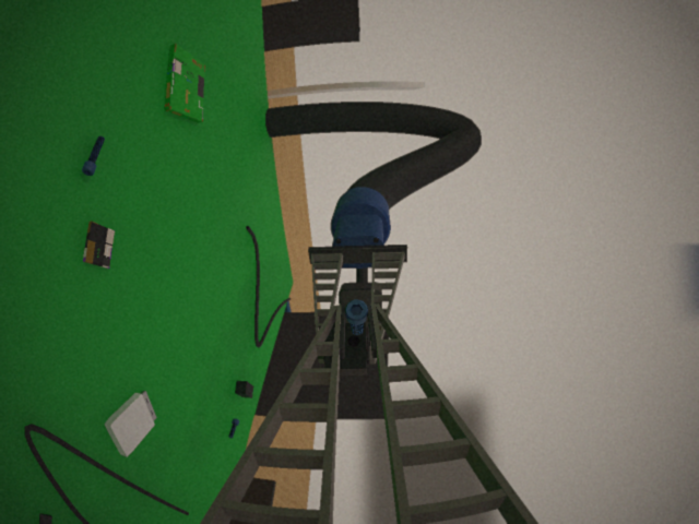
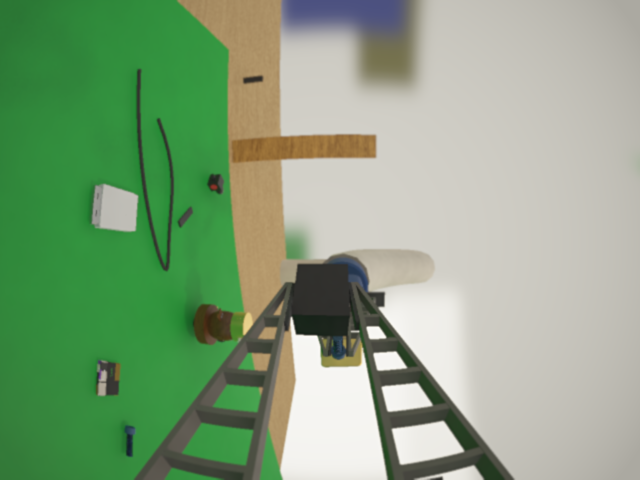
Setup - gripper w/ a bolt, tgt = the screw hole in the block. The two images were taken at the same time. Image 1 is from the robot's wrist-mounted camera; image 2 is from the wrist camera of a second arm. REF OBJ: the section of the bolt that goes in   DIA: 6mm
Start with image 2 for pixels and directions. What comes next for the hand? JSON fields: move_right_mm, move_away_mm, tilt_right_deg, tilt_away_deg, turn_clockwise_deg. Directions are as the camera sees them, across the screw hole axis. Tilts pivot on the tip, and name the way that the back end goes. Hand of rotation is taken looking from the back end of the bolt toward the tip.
{"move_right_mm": -3.4, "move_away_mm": -3.1, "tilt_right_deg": -2, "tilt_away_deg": -3, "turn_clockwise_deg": 0}
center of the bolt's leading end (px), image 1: (357, 329)
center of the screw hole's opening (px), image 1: (353, 341)
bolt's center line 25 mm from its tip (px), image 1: (356, 311)
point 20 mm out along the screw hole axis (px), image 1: (351, 328)
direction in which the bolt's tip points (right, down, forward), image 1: [0.03, 0.50, 0.87]
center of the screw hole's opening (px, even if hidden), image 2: (331, 315)
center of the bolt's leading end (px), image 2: (337, 336)
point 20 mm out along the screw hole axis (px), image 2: (331, 335)
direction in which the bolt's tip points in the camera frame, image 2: [-0.06, -0.70, -0.71]
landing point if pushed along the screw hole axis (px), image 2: (339, 310)
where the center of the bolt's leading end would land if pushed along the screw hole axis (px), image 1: (360, 345)
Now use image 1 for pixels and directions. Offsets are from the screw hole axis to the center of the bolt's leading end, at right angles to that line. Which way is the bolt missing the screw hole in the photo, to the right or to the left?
It's missing it to the right.
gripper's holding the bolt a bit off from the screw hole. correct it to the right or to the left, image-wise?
to the left
